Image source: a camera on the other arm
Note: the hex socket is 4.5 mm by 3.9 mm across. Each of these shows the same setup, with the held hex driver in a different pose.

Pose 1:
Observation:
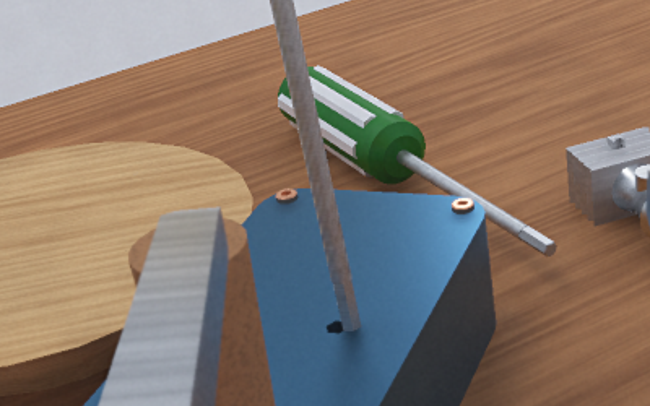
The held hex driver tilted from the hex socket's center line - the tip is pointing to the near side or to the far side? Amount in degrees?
near side, 6 deg
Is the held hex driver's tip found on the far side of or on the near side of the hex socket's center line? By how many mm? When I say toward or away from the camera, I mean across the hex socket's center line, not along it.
near side, 2 mm
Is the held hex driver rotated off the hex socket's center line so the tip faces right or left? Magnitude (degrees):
right, 2 deg
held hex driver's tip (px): (352, 327)

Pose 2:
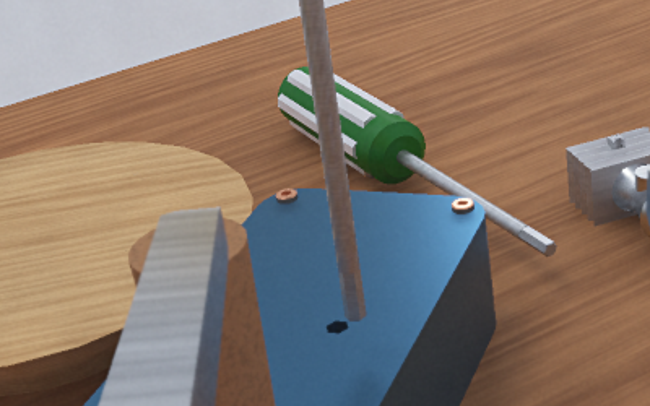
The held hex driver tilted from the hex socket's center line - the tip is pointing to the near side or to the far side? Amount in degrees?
near side, 1 deg
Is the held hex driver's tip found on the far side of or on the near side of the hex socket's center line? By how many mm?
near side, 9 mm
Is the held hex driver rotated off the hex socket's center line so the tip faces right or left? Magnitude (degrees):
left, 1 deg
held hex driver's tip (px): (355, 316)

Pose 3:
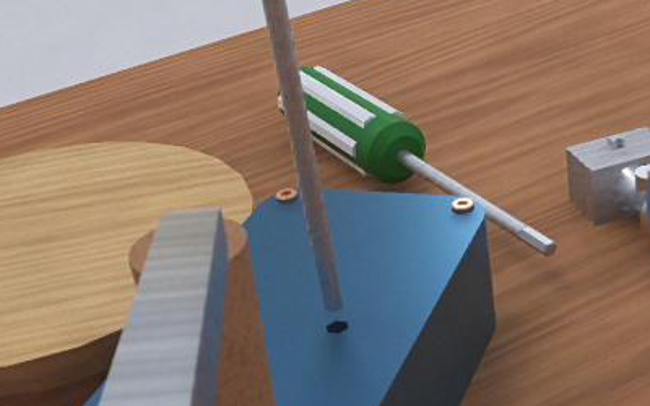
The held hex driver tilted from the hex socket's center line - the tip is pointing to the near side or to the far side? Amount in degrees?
far side, 2 deg
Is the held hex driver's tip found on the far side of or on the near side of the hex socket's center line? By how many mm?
far side, 4 mm
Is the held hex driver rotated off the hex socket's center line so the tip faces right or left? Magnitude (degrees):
right, 1 deg
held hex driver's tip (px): (333, 307)

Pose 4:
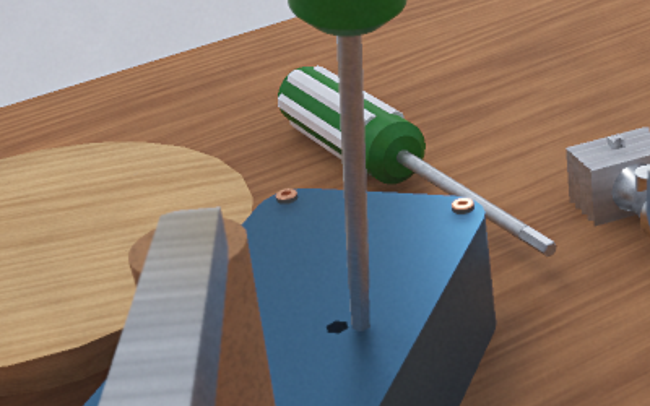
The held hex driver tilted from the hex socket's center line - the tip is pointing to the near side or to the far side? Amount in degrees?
far side, 12 deg
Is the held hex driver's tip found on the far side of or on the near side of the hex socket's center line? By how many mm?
near side, 2 mm
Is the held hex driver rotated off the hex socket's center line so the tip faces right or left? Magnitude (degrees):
left, 5 deg
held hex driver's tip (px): (360, 325)

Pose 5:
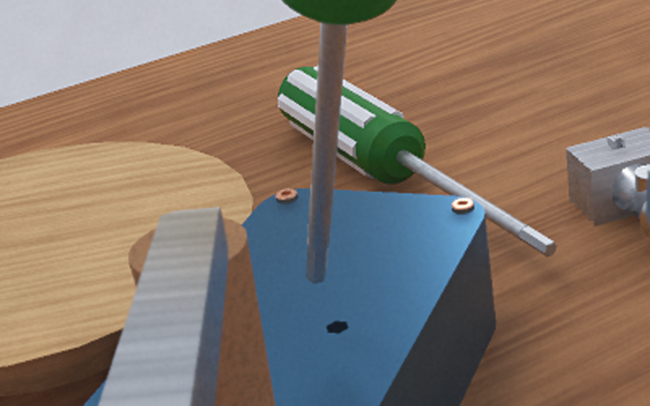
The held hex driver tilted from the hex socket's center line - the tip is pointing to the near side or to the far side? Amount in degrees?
far side, 24 deg
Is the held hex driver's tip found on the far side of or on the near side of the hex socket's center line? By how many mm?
near side, 1 mm
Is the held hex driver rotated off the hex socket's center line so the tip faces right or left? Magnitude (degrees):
left, 8 deg
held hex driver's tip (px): (316, 276)

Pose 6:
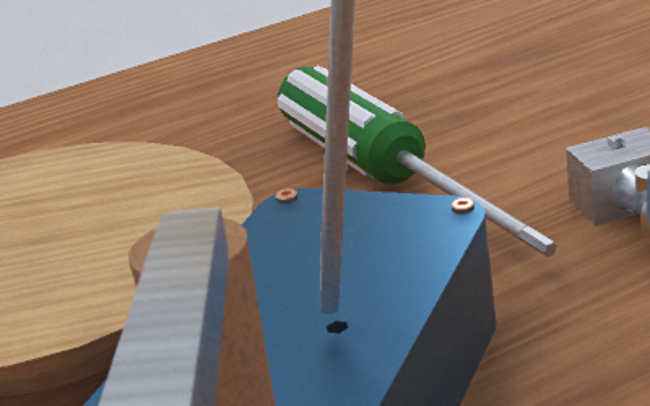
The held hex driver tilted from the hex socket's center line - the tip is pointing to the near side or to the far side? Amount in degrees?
far side, 5 deg
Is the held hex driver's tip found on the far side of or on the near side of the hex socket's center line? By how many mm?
0 mm
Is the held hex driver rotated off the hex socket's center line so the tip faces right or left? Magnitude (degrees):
left, 10 deg
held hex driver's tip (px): (328, 309)

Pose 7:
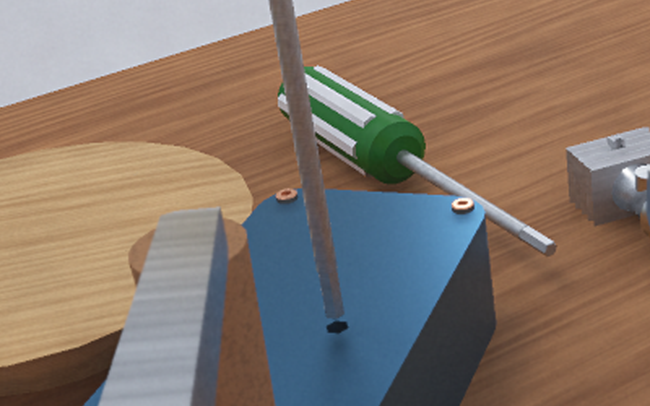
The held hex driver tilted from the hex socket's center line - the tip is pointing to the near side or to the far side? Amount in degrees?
0 deg
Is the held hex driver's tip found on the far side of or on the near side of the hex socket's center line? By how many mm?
0 mm
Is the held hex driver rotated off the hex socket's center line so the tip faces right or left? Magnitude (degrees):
0 deg
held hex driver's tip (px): (335, 314)

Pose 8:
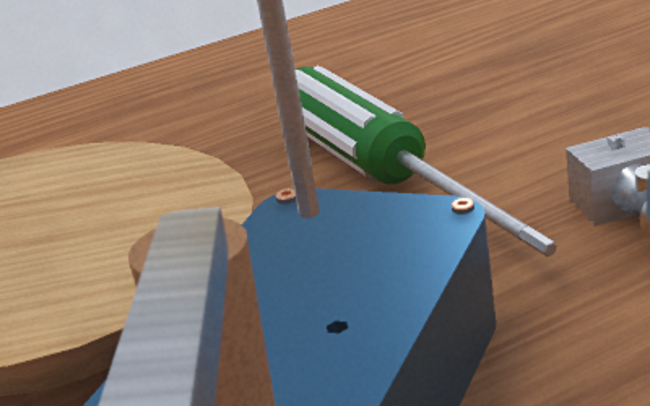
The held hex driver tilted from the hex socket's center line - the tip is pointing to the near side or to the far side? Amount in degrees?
far side, 8 deg
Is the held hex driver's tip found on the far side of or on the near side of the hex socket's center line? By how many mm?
near side, 7 mm
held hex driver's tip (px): (309, 213)
